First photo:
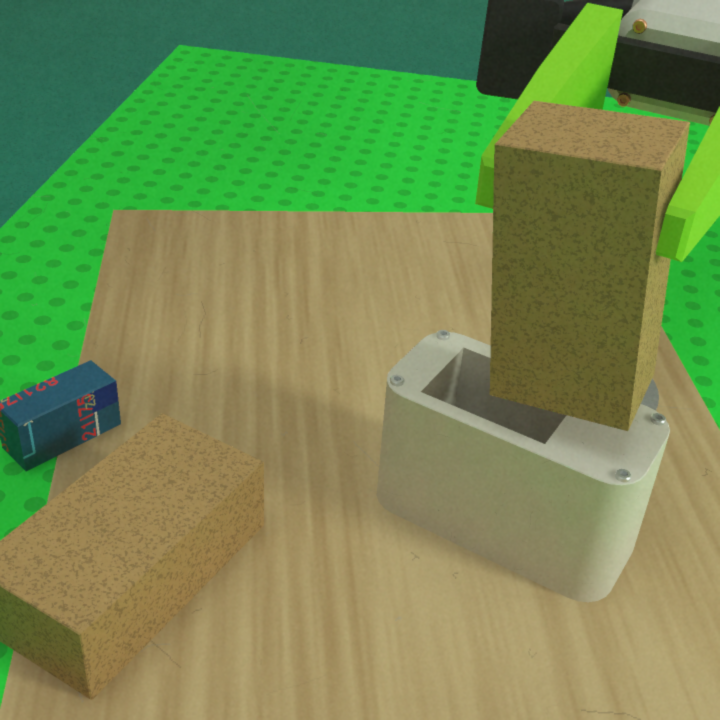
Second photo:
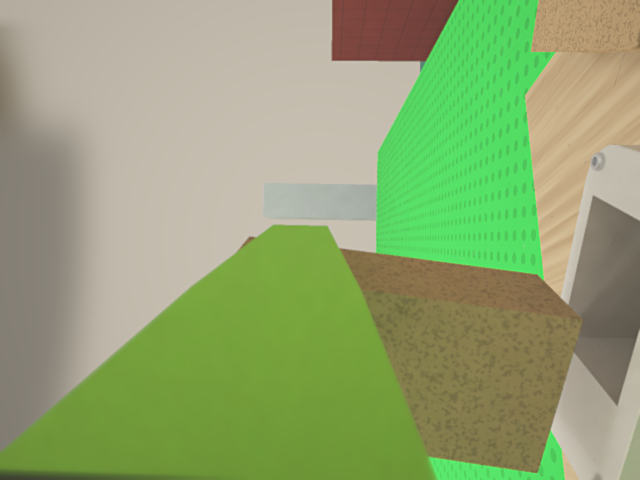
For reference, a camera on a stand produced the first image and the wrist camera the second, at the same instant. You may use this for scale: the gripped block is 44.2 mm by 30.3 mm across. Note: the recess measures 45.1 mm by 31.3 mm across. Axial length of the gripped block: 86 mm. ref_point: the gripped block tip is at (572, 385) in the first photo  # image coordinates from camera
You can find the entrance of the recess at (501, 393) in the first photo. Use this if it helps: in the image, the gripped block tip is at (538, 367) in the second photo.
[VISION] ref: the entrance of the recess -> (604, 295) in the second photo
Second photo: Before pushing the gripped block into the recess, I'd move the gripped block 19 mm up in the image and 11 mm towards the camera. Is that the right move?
No. Tilt the gripped block's back end 6.7 degrees down in the image, pivoting on its leading end. Roll it 4.7 degrees clockwise, as seen from its back end. Then make that move, and guide it straight in.
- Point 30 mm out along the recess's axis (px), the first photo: (514, 318)
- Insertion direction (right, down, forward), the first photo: [-0.06, 0.80, 0.60]
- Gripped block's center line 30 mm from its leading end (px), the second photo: (429, 352)
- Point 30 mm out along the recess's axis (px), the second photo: (488, 293)
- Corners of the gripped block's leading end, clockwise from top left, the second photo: (538, 274), (584, 319), (538, 473), (505, 402)
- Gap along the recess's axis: 13 mm
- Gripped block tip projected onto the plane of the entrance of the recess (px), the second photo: (587, 369)
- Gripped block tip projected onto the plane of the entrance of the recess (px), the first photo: (565, 417)
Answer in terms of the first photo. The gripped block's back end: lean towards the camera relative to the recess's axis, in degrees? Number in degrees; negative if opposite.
2.1
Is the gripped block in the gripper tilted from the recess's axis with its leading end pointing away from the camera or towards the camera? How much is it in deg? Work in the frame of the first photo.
Away, 2.1 degrees
